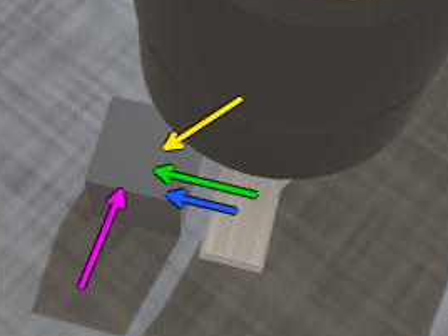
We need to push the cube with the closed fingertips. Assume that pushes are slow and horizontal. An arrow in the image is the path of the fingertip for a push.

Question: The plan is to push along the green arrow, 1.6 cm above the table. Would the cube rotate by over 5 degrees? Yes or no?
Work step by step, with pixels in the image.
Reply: The push goes from (255, 195) to (157, 171).
In the image, it goes mostly left.
The center of mass is at (146, 168).
The push's line passes through the center of mass.
Pushing left, through the center of mass, slides it with almost no turn.
Answer: No
